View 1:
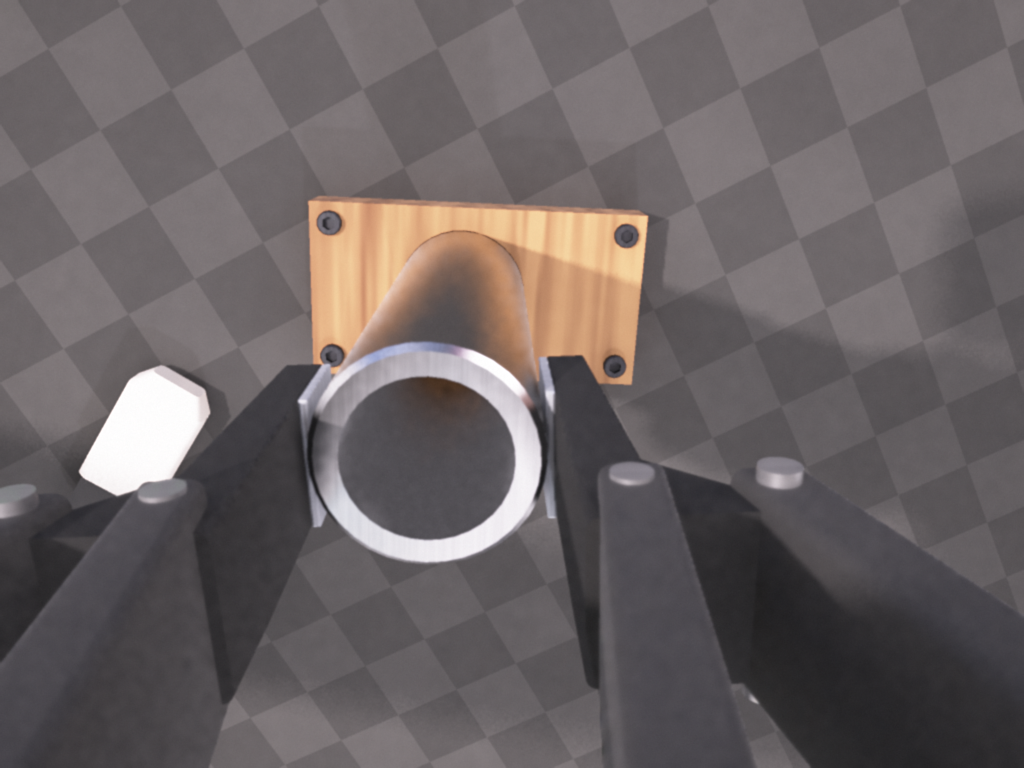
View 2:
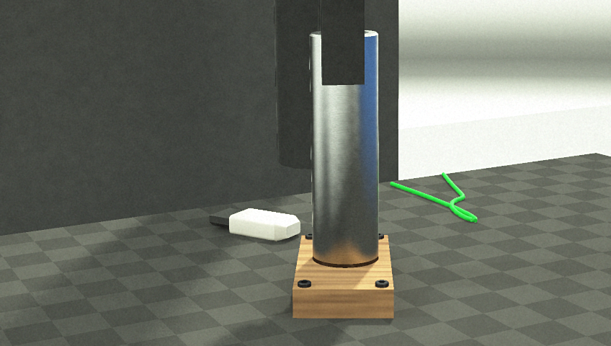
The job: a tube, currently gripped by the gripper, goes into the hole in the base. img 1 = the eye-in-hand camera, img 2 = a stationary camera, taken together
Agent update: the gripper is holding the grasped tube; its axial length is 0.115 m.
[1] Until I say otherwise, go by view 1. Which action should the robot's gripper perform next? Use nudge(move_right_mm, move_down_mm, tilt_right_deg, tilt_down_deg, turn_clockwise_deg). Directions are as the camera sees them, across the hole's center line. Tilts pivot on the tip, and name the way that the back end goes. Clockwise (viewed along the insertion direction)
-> nudge(0.0, 0.1, 0, 0, 0)
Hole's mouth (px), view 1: x=461, y=293
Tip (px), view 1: x=461, y=294
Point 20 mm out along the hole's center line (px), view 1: x=458, y=309
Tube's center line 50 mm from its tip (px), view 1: x=451, y=341
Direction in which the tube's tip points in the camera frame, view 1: [-0.02, -0.31, 0.95]
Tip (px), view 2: x=345, y=254
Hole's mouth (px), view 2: x=345, y=257
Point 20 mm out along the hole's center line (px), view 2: x=345, y=220
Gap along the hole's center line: 0.18 cm
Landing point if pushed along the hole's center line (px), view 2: x=345, y=257
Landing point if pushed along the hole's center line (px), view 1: x=461, y=292
